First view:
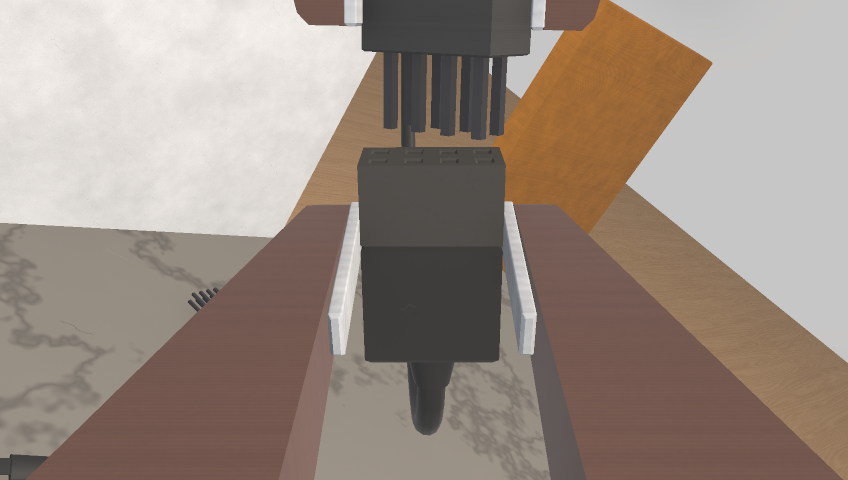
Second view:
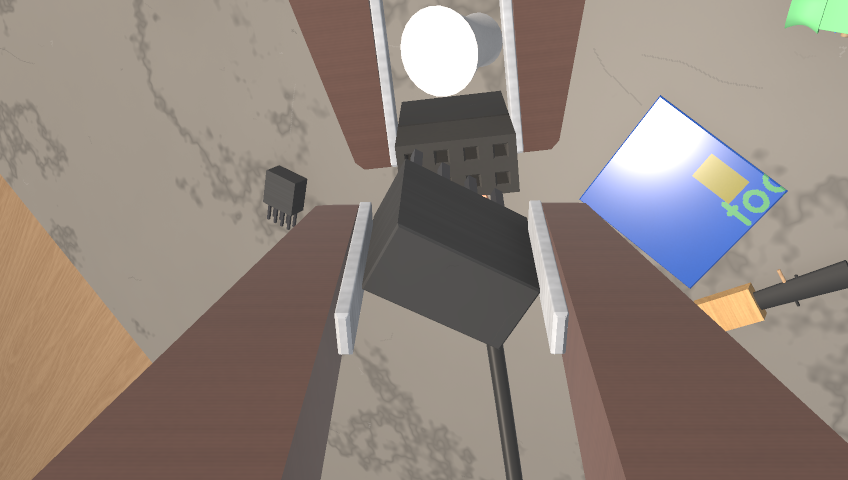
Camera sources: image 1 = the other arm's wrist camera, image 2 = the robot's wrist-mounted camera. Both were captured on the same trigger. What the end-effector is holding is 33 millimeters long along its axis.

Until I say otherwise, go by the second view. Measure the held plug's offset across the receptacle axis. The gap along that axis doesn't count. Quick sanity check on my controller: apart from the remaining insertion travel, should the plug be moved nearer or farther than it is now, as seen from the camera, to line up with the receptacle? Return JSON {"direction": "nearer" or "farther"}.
{"direction": "nearer"}
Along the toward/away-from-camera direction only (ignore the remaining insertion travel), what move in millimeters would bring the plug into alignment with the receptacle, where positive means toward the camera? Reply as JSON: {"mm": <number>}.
{"mm": 1.7}
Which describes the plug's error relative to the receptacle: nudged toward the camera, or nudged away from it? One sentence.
It's nudged away from the camera.
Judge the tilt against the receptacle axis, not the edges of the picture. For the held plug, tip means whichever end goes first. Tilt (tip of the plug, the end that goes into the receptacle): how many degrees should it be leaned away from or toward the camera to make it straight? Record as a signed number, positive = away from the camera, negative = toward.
4°
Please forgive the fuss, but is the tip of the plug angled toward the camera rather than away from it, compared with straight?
Yes
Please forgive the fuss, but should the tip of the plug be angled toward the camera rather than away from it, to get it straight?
No
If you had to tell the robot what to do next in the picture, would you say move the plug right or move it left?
I'd say move it right.
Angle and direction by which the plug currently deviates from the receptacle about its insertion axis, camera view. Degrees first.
34° clockwise
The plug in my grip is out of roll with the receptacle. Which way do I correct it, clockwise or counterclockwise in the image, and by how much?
Counterclockwise, by 34°.
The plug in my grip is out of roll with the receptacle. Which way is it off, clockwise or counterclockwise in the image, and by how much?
Clockwise, by 34°.
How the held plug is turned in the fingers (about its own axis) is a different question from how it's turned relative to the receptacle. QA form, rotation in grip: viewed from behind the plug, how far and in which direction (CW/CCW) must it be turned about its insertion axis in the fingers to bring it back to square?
29° CCW
